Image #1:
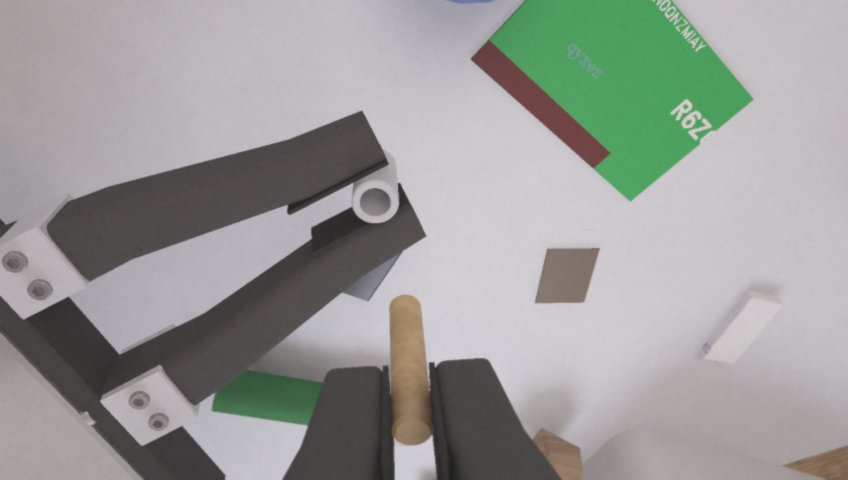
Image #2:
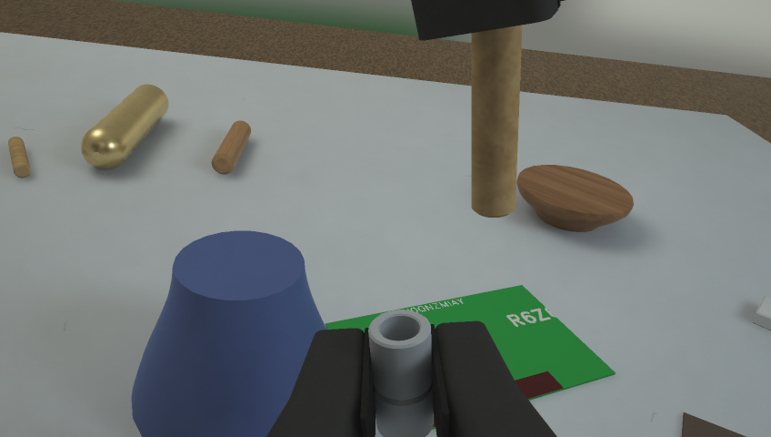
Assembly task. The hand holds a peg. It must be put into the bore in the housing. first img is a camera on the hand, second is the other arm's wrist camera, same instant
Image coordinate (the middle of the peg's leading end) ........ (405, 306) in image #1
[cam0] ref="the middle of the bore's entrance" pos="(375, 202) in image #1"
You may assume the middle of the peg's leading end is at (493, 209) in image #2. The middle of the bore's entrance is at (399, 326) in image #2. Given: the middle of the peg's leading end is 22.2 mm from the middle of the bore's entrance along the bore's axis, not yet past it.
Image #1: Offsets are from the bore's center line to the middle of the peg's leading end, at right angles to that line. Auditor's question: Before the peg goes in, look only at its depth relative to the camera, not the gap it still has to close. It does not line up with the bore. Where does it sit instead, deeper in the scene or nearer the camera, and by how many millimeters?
Deeper in the scene, 14.8 mm
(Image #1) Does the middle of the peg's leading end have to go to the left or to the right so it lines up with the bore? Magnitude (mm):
6.0 mm left
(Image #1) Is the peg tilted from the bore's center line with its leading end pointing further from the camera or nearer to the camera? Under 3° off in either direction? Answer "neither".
neither
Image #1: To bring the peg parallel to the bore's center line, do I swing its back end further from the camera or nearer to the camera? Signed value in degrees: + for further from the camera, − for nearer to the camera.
0
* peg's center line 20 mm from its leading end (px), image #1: (408, 364)
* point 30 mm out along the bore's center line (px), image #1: (374, 265)
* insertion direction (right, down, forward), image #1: [-0.07, -0.46, 0.88]
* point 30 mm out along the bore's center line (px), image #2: (390, 168)
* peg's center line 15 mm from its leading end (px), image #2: (494, 118)
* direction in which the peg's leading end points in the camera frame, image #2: [0.06, 0.89, 0.45]
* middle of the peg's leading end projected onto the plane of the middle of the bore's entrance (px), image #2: (490, 323)
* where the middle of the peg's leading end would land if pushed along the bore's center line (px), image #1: (401, 256)
